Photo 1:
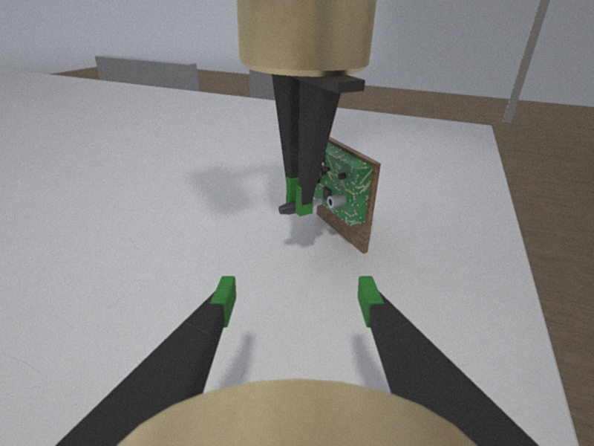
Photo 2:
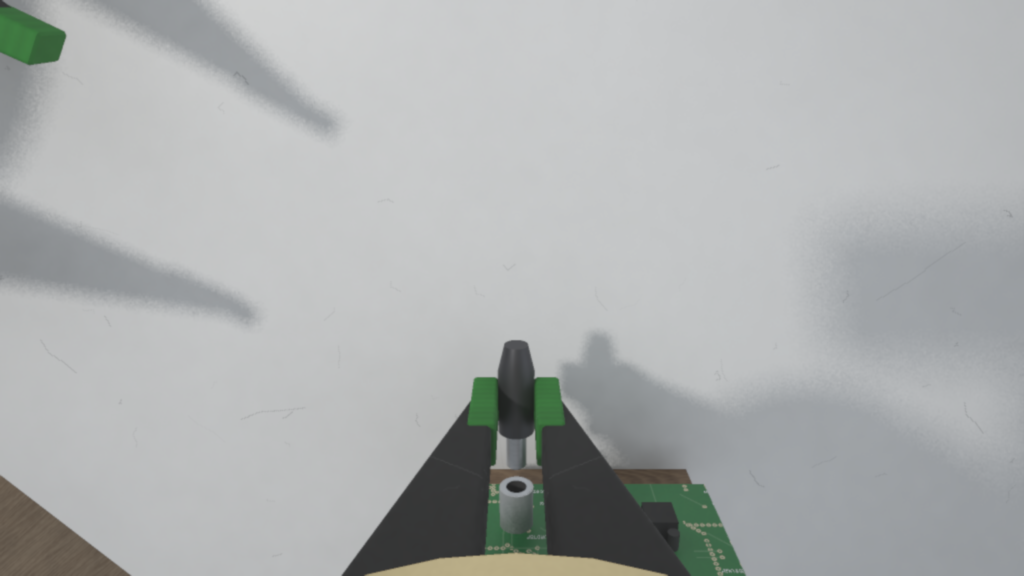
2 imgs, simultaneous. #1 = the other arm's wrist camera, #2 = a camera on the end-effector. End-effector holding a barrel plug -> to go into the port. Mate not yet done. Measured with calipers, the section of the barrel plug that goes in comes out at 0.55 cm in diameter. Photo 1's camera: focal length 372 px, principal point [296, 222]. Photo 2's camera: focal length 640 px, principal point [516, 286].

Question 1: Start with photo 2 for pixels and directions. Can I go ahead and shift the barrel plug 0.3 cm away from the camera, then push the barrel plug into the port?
Yes. It's already straight, so go ahead.
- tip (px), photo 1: [321, 201]
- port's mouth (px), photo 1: [330, 202]
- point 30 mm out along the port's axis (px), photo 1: [296, 210]
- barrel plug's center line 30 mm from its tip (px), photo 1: [286, 208]
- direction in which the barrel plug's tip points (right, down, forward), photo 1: [0.88, -0.22, 0.42]
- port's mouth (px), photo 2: [516, 486]
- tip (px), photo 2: [516, 465]
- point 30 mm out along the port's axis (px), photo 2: [516, 389]
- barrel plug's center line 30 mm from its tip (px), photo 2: [516, 363]
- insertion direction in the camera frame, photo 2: [0.00, 0.95, 0.31]
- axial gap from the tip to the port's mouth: 0.9 cm
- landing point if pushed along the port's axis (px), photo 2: [516, 493]
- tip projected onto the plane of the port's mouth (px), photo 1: [330, 198]
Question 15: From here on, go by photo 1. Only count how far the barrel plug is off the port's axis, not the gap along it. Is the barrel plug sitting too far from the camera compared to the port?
No
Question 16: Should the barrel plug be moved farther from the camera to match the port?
Yes
